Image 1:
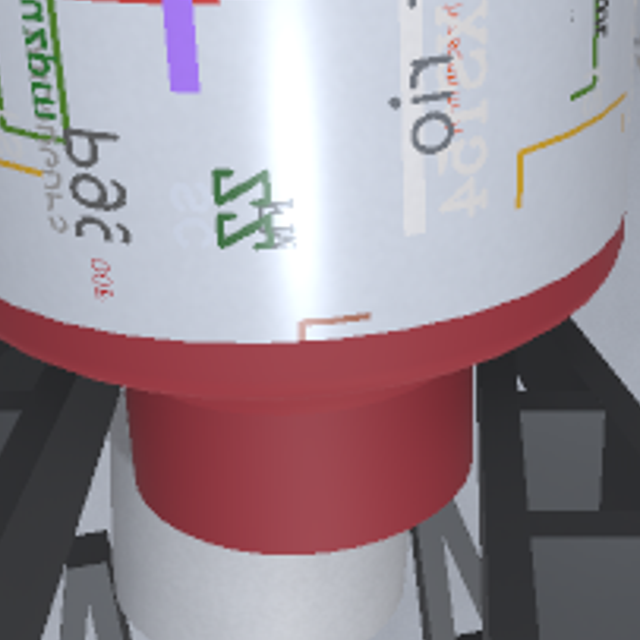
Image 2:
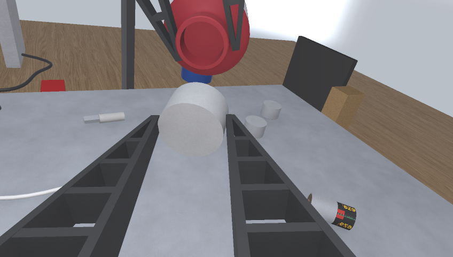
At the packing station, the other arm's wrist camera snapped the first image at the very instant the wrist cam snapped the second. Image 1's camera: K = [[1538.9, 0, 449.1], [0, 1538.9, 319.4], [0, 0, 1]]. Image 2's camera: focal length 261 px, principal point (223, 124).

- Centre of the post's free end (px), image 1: (305, 461)
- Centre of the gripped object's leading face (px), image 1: (266, 417)
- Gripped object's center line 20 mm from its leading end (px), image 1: (261, 551)
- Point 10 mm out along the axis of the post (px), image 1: (310, 549)
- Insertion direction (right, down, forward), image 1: [-0.01, -0.90, -0.45]
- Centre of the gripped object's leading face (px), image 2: (199, 108)
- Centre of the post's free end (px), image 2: (201, 44)
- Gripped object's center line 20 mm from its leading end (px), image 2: (191, 128)
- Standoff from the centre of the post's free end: 14.6 mm
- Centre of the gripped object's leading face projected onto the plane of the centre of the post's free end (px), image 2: (202, 98)
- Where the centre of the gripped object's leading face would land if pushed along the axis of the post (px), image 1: (258, 305)
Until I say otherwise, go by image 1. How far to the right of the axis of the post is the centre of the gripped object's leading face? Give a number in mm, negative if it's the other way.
-3.8
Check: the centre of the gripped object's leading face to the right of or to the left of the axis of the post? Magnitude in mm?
Left, 3.8 mm
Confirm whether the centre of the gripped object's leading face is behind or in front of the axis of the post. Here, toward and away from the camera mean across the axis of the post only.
Behind
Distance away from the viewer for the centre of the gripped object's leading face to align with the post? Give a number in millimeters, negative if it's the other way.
-34.6
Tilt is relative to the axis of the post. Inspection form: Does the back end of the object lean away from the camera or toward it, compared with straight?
The back end leans 4° away from the camera.
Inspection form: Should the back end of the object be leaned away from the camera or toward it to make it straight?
The back end should be leaned 4° toward the camera.
